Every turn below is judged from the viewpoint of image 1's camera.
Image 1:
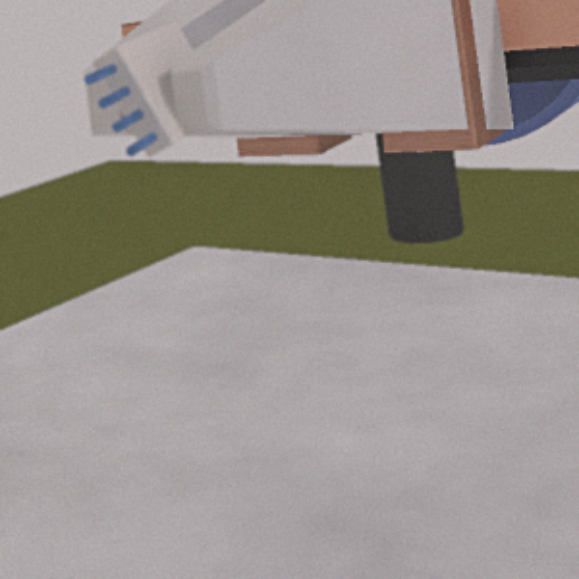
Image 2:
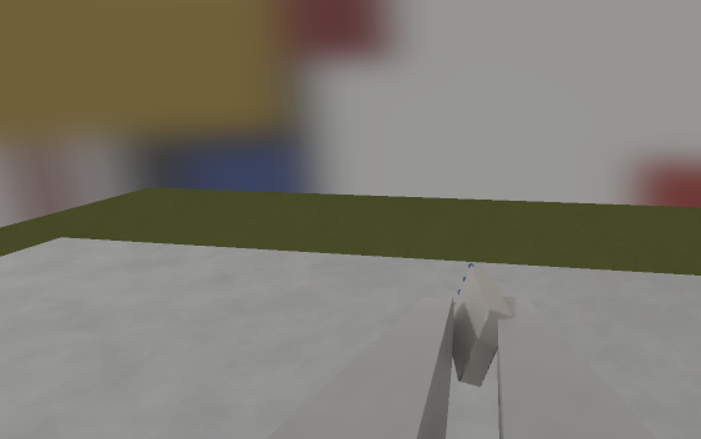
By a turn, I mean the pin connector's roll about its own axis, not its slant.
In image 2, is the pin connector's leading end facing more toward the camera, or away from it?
Away
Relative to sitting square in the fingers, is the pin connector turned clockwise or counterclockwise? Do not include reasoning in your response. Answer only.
Counterclockwise
